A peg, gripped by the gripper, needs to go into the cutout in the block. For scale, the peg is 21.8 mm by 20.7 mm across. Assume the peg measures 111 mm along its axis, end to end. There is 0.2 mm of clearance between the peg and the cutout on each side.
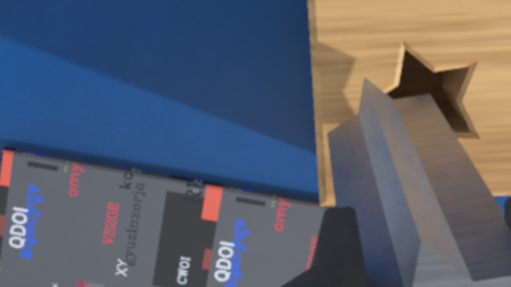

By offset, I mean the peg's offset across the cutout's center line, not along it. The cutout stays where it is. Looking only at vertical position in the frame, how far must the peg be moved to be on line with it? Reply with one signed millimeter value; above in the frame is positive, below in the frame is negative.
+4.0 mm

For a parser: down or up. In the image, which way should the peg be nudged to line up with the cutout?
up

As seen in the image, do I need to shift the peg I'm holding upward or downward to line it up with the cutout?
upward

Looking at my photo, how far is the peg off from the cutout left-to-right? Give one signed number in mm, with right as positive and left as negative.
-8.7 mm
